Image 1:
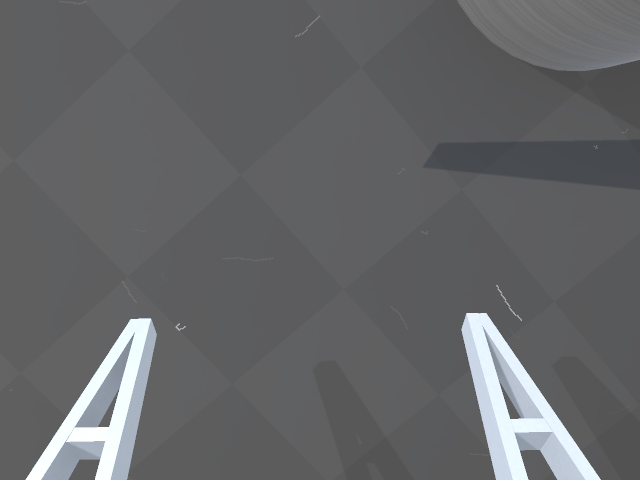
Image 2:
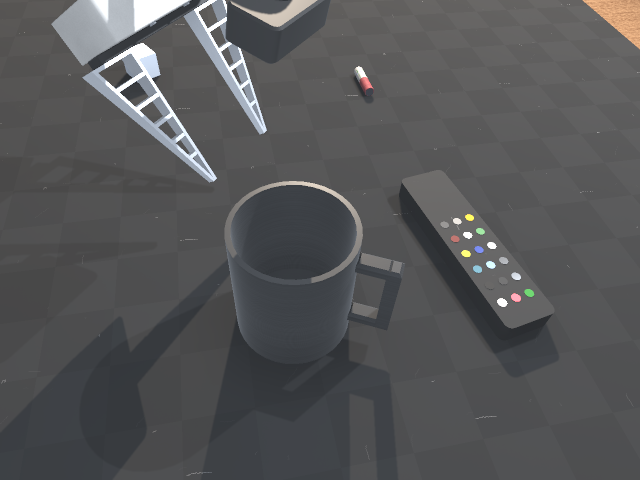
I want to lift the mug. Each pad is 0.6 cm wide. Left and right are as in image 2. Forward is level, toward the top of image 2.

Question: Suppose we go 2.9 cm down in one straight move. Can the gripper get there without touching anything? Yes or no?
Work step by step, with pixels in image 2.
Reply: Path of the gripper's tip: (239, 155) to (242, 182)
Height above the table: 5.1 cm to 2.2 cm
Nothing is in the way.
Answer: Yes
